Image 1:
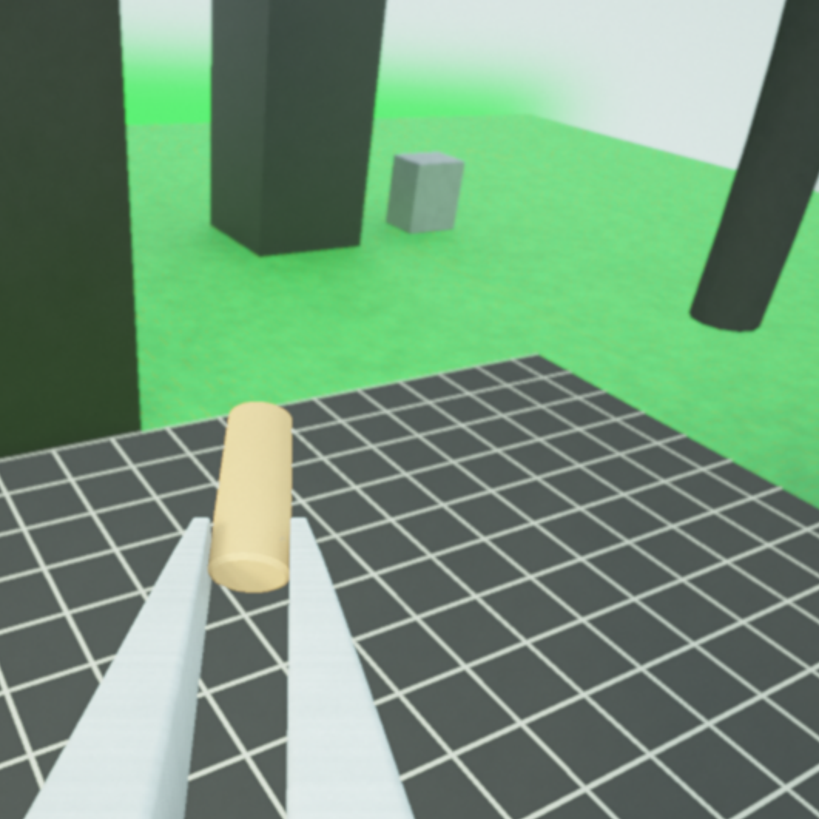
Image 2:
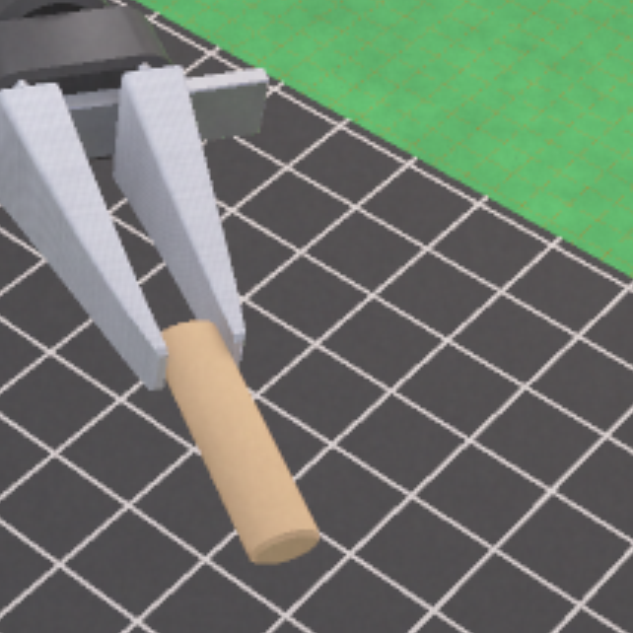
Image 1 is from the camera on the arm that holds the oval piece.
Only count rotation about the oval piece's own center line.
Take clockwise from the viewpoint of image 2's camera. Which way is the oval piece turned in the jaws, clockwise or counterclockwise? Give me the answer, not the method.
counterclockwise
